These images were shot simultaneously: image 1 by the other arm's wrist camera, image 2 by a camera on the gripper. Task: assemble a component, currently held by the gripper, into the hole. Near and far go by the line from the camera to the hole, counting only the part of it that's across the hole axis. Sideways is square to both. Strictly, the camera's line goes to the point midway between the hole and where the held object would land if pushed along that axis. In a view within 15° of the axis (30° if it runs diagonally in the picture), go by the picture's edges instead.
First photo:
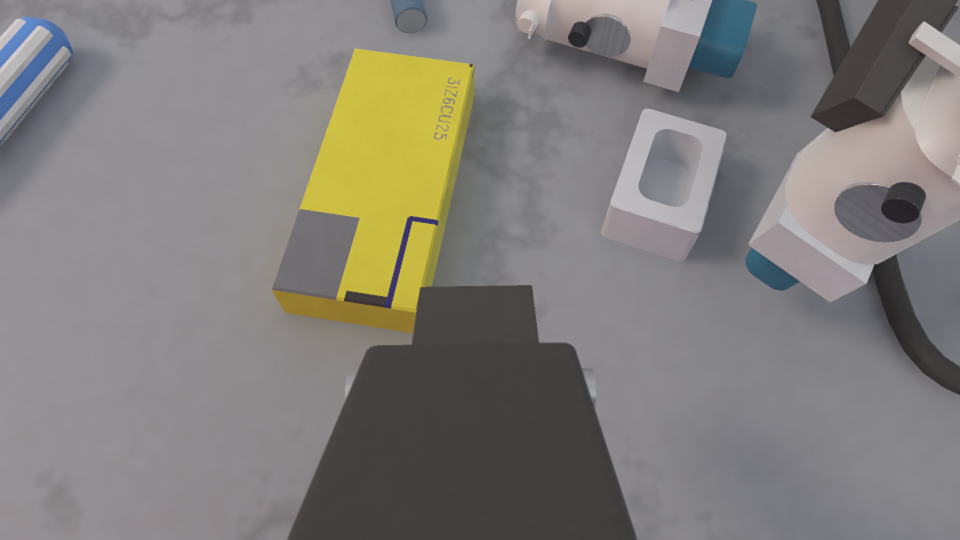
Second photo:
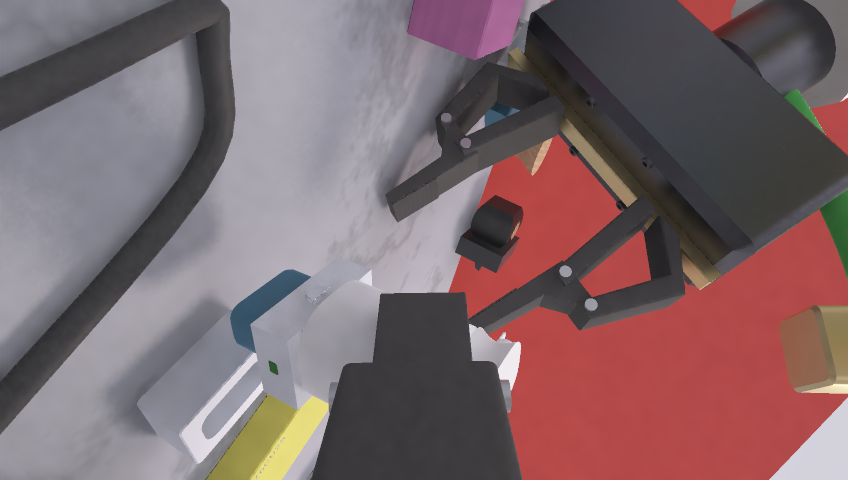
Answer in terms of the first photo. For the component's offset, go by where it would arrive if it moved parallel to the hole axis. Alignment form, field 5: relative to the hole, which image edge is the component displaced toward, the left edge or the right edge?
Right edge
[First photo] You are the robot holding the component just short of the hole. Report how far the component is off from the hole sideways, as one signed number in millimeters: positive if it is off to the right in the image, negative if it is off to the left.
+33.2 mm
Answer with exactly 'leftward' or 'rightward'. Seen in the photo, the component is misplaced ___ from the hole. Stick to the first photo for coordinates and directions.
rightward
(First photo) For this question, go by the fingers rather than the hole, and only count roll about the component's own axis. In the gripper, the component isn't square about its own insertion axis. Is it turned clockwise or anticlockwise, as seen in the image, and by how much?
clockwise, 3°
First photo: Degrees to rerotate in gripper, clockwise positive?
-3°
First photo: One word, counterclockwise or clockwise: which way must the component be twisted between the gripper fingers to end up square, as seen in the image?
counterclockwise
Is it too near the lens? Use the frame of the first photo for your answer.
Yes
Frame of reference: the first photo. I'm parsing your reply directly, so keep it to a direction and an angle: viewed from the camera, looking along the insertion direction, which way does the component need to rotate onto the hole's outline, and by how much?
counterclockwise 13°
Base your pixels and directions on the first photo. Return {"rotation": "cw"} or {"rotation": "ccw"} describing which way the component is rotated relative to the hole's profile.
{"rotation": "cw"}
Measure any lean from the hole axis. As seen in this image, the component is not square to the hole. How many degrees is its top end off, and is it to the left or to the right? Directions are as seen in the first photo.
12 degrees, to the right
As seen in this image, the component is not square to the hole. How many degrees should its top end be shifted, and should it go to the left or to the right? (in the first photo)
12 degrees, to the left
